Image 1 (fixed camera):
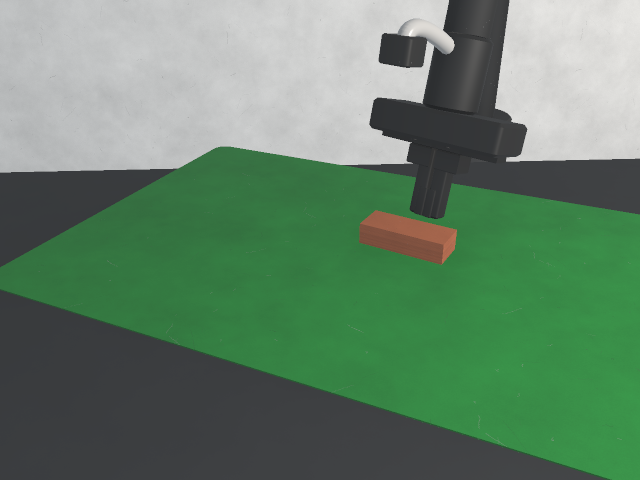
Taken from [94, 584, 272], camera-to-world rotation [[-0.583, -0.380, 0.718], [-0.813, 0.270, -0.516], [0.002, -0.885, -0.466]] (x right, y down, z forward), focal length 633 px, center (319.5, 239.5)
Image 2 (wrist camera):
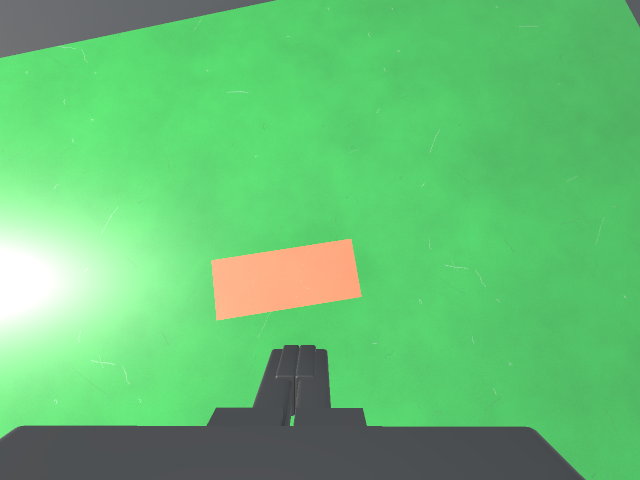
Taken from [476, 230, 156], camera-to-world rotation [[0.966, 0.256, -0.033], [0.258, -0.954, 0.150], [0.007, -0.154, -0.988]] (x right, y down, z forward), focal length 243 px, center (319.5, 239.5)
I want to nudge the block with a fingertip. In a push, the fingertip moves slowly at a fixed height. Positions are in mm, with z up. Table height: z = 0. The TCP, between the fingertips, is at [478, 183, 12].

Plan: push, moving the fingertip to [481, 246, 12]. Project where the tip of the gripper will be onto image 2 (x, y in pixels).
[334, 253]

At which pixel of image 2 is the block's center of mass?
[287, 278]

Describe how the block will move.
It slides, and turns counterclockwise by about 40° (seen from above).
